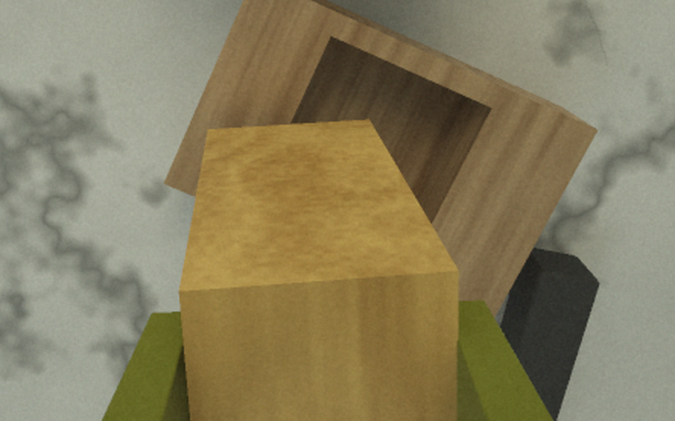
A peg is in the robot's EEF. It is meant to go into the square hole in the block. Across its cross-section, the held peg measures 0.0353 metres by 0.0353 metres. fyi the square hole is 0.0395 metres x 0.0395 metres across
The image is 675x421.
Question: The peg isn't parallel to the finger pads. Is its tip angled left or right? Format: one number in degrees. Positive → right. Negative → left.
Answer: -4
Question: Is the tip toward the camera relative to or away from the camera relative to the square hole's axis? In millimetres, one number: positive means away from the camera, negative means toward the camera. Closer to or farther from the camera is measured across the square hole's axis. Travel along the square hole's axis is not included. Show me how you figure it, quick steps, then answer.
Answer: Tip at (292, 199), square hole at (373, 151)
Gap along the axis ≈ 2.8 mm
Pushed straight in, it lands at (292, 195)
Its miss has a component of 29.5 px away from the camera
Scale that way ≈ 4.21 px/mm
Offset = 29.5 / 4.21 = 7.0 mm
Final answer: 7.0
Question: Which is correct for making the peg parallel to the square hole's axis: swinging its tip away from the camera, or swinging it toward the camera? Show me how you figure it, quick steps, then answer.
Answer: If it were straight, the peg would be seen about 21° from end-on
It's seen about 23° from end-on
Its back end leans 23 - 21 = 2° away from the camera, so its tip points toward the camera
Final answer: Away
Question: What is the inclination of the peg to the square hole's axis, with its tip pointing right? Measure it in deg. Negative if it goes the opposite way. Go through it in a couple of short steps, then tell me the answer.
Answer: Tip at (292, 199)
50 mm back along its center line: (312, 323)
If it were straight, that would be at (294, 316)
The difference has a component of 16.4 px right
At about 6.4 px/mm, that's 16.4 / 6.4 = 2.6 mm
Its back end leans asin(2.6 / 50) = 3° that way, so its tip points left
Final answer: -3
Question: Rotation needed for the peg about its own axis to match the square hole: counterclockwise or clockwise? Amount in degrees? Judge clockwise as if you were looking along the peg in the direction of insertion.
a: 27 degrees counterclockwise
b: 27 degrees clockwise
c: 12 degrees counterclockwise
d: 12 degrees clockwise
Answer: b
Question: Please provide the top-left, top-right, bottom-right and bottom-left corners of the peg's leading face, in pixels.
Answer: (207, 129), (369, 119), (372, 266), (219, 277)
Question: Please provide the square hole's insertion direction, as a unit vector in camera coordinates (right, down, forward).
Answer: [-0.01, -0.20, 0.98]
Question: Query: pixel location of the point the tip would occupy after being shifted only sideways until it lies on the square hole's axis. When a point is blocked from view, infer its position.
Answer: (375, 154)
